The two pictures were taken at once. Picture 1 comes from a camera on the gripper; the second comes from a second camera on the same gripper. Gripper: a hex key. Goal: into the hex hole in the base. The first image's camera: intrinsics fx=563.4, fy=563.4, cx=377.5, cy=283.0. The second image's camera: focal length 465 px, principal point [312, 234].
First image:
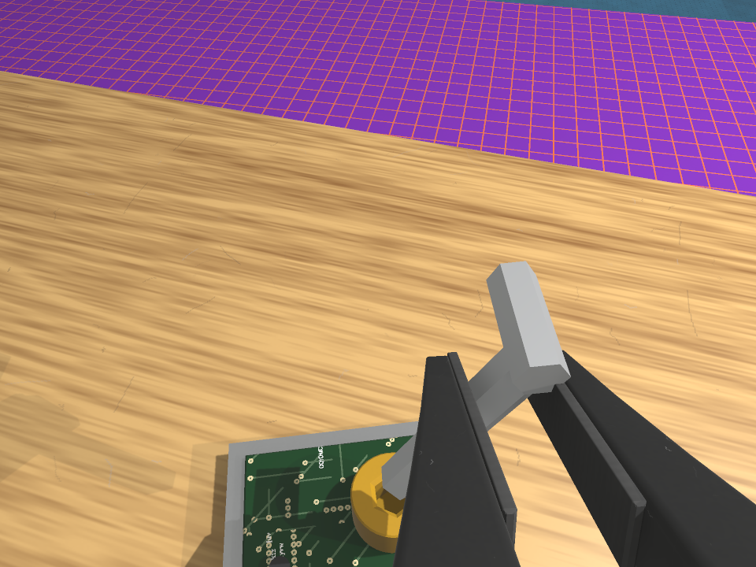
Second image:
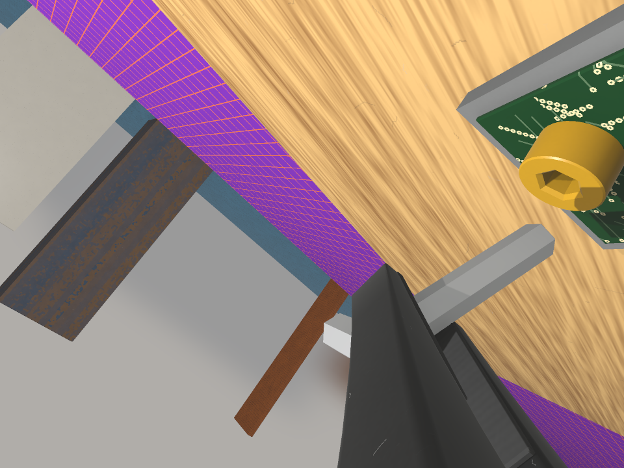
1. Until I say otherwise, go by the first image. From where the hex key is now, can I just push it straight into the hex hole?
No. Swing the hex key's back end 25° left and 4° closer to the camera, pivoting on its tip. Twist it 4° counterclockwise, as seen from its back end. Move the hex key 0.7 mm left and 4.0 mm farther from the camera. Then slide it straight in.
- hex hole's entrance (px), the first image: [393, 492]
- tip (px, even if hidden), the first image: [397, 480]
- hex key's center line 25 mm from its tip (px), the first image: [457, 426]
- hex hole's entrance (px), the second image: [558, 185]
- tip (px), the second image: [540, 238]
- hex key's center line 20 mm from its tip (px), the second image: [477, 279]
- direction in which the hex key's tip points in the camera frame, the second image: [0.84, -0.45, 0.31]
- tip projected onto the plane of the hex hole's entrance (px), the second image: [572, 183]
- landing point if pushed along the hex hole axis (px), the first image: [395, 509]
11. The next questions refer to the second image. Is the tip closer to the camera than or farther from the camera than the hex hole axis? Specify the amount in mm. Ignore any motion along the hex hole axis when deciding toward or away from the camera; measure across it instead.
3.3 mm closer
